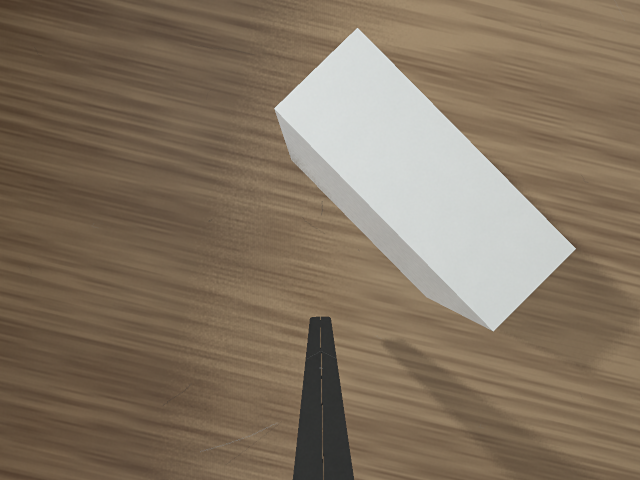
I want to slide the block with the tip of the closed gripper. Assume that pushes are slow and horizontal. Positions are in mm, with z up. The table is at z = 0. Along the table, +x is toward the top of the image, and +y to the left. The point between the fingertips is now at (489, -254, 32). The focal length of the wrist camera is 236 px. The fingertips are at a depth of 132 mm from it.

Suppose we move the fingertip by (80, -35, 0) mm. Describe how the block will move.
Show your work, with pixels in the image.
The push goes from (320, 319) to (382, 176).
In the image, it goes mostly up.
The center of mass is at (399, 193).
The push's line passes left of the center of mass.
Pushing up, left of the center of mass, turns it clockwise.
Answer: It slides, and turns clockwise by about 20° (seen from above).

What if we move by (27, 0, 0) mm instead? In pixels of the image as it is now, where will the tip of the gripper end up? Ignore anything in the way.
(320, 270)

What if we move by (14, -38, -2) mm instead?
(387, 293)

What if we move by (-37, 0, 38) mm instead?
(321, 446)

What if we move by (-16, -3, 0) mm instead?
(325, 348)
